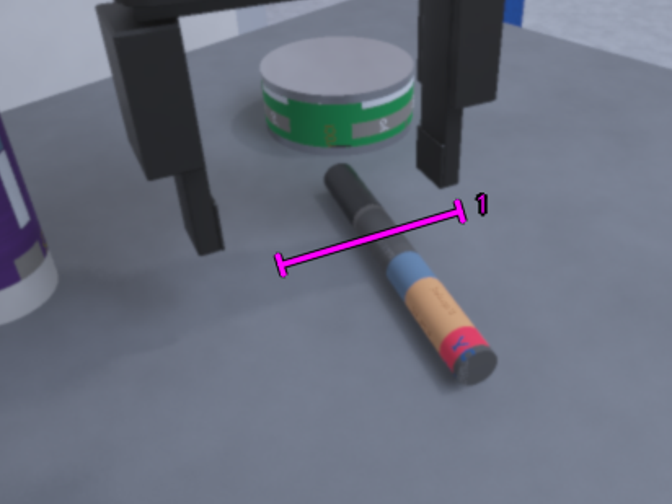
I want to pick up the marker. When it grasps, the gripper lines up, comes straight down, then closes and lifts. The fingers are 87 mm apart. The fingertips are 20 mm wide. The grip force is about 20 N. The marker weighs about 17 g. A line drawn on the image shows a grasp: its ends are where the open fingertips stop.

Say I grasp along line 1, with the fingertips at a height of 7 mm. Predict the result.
It's held firmly, and lifts cleanly.
